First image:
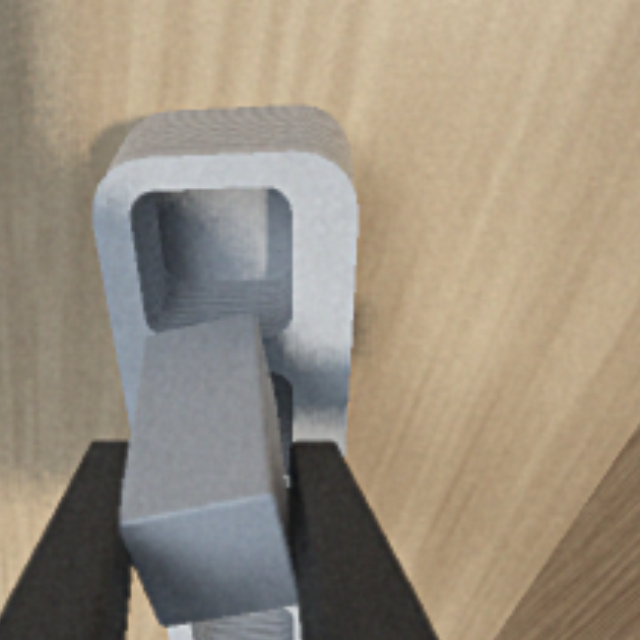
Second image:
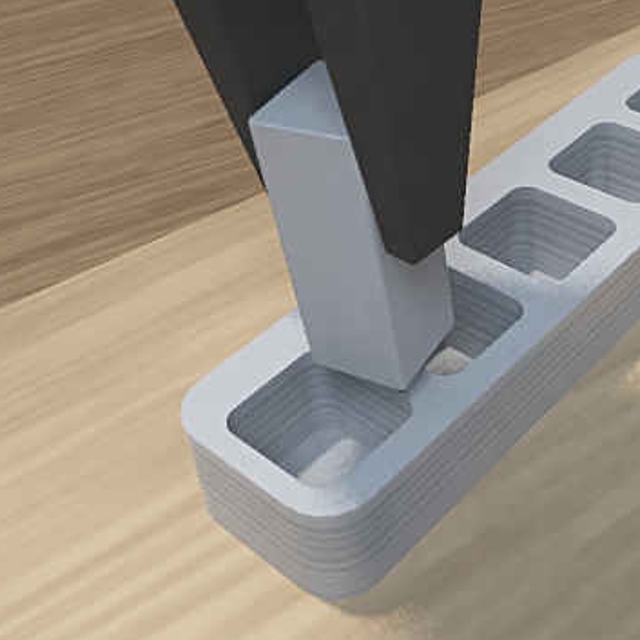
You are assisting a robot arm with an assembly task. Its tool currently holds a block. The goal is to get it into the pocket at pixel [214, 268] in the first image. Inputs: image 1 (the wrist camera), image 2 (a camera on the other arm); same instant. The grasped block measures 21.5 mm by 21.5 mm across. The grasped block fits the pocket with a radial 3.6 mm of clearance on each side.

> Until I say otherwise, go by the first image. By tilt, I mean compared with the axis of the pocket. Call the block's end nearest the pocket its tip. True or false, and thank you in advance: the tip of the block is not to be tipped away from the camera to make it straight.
True

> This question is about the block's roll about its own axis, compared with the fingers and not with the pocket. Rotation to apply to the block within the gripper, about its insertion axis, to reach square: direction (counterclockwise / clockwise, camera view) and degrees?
clockwise, 14.0°

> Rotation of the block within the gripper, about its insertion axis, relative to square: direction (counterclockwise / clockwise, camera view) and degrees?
counterclockwise, 14.0°

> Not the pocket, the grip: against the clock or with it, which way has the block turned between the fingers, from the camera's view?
against

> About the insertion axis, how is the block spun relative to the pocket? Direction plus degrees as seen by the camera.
CCW 9.9°

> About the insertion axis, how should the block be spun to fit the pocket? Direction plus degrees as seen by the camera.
CW 9.9°

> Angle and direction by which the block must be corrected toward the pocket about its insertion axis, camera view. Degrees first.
9.9° clockwise

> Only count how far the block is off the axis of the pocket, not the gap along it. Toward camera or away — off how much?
18.2 mm away from the camera.

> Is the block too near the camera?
No

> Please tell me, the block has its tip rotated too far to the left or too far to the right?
Too far to the left.

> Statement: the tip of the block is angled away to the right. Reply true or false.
false

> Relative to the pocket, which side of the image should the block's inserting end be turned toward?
Right

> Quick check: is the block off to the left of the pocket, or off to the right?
It's off to the right.

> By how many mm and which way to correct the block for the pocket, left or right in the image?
3.5 mm left
